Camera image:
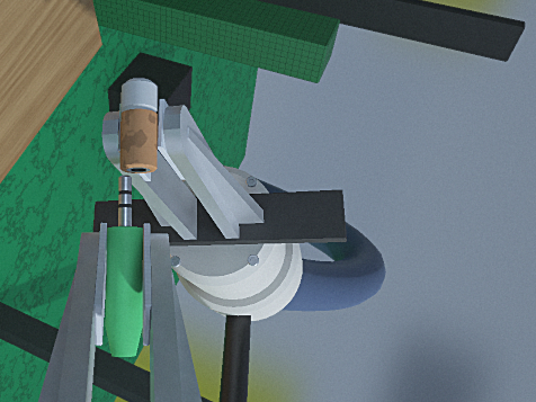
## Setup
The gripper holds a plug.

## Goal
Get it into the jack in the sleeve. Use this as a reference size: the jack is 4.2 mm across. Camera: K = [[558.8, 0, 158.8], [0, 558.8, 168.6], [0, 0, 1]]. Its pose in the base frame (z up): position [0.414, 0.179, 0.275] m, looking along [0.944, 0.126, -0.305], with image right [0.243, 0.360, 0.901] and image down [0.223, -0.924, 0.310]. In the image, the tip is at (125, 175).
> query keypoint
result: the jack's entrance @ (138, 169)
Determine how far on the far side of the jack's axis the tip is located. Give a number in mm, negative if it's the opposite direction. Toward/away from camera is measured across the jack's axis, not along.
+4.7
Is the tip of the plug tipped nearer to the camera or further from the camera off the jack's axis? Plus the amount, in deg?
2° nearer
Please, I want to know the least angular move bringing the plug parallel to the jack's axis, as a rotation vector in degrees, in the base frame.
[0, -1, -2]
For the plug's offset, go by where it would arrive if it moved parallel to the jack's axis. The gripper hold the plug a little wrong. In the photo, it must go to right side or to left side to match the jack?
Right side
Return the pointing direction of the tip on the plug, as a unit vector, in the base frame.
[-0.03, 0.93, -0.37]
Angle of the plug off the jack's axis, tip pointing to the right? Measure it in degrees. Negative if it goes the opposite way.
0
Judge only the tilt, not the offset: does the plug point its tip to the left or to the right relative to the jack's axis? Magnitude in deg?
0°
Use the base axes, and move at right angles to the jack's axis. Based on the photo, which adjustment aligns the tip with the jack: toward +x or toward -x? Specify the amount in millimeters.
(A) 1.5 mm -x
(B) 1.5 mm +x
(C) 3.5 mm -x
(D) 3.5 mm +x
C
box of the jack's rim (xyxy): [130, 167, 146, 171]
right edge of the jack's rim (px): (146, 169)
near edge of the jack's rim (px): (138, 167)
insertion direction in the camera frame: [0.00, -0.97, 0.23]
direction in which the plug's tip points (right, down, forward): [0.00, -0.98, 0.20]
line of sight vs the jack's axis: 77°
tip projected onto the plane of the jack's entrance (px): (125, 173)
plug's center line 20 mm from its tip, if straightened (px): (124, 251)
